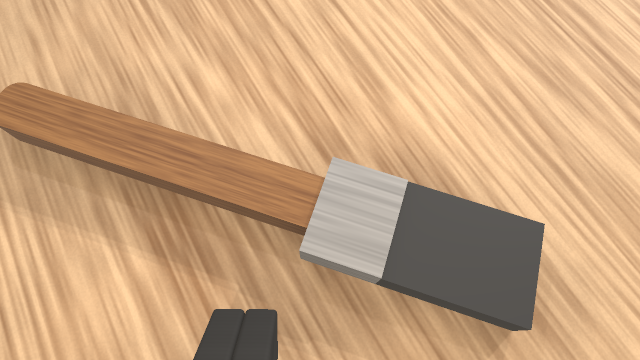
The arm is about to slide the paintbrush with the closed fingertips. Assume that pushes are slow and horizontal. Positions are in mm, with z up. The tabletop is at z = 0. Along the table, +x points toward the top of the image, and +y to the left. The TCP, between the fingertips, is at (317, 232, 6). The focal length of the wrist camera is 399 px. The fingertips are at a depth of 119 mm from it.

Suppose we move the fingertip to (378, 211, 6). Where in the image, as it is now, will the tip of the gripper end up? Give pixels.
(316, 150)

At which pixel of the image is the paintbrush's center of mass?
(287, 198)

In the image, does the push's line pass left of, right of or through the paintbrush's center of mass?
Right of it

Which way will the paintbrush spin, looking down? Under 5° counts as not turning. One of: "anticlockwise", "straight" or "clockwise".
anticlockwise

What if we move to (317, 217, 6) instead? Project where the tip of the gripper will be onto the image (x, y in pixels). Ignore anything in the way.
(296, 334)

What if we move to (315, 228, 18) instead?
(252, 342)

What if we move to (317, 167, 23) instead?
(486, 333)
